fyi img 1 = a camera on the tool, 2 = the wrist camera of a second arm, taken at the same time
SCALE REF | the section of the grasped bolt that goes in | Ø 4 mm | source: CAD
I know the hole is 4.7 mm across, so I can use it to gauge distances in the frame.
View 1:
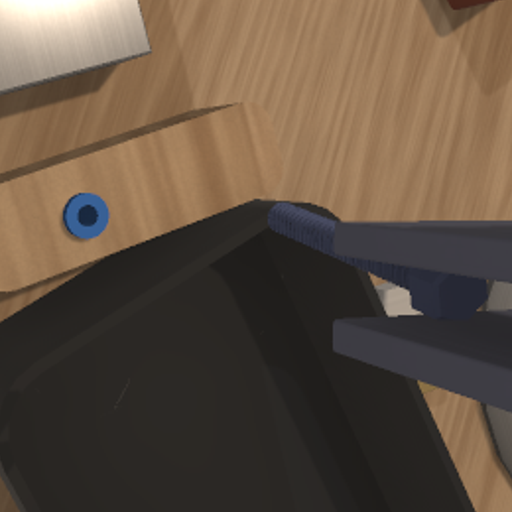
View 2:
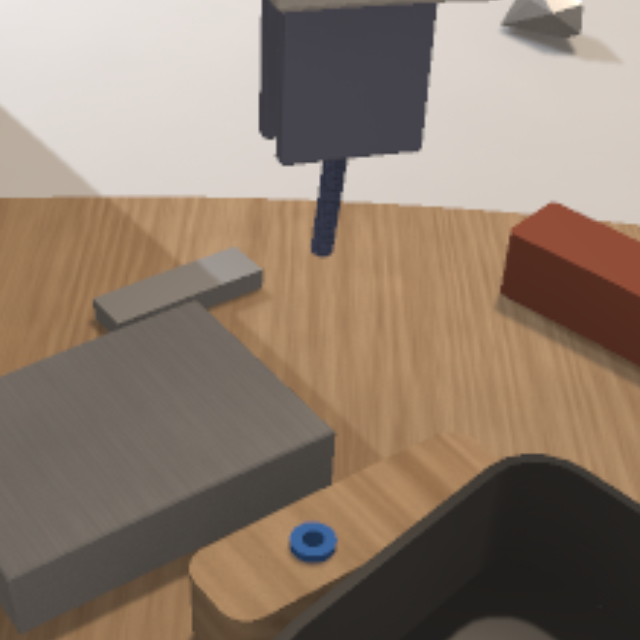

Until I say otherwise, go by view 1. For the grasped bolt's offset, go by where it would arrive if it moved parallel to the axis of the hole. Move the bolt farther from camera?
Yes
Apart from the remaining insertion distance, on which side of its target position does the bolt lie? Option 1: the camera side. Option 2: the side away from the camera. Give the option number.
1
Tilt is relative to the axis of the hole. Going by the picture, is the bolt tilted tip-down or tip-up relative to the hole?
tip-up
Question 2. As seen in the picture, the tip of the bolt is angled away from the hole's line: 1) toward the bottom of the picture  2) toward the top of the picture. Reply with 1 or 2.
2
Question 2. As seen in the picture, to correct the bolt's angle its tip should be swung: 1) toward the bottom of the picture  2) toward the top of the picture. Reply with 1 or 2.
1
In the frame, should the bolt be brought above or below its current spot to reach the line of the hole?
Below
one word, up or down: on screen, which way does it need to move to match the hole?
down
